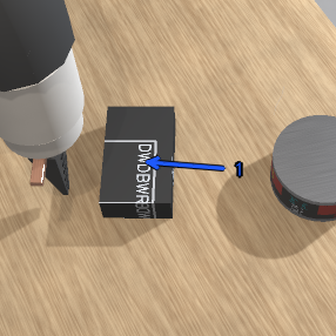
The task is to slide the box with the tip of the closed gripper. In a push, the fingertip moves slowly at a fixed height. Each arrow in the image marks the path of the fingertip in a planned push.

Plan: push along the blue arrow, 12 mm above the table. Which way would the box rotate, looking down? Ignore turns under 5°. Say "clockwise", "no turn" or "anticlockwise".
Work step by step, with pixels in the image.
The push goes from (222, 168) to (148, 162).
In the image, it goes mostly left.
The center of mass is at (139, 161).
The push's line passes through the center of mass.
Pushing left, through the center of mass, slides it with almost no turn.
Answer: no turn
